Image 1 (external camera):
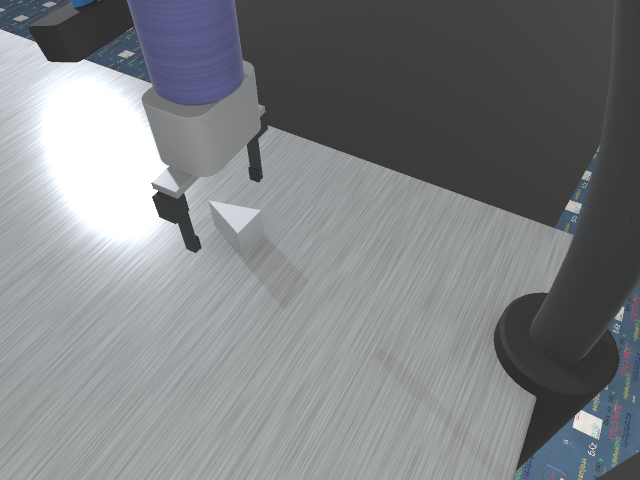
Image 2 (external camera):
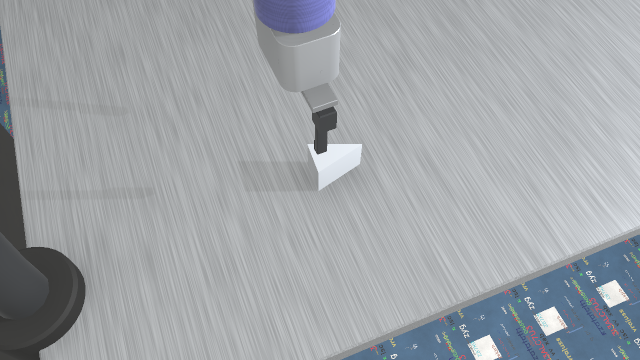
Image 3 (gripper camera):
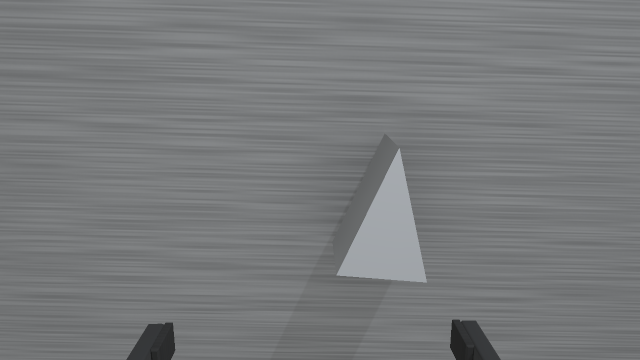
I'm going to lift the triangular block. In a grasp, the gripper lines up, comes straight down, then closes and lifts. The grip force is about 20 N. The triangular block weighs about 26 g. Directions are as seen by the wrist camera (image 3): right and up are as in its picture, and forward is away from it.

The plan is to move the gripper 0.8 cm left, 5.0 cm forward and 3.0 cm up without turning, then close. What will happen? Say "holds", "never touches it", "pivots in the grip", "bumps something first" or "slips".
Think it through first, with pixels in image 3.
Open fingertips: (192, 220) and (396, 219)
Their height above the table: 1.5 cm
Way in: a finger hits the triangular block at (411, 224).
Answer: bumps something first

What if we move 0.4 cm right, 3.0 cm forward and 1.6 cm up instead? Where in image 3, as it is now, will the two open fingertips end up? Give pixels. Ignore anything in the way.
(210, 264) and (438, 262)

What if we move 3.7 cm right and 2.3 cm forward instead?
(303, 313) and (539, 311)

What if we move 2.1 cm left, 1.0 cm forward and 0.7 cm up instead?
(118, 301) and (376, 299)

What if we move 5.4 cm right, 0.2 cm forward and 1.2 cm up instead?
(356, 294) and (626, 292)
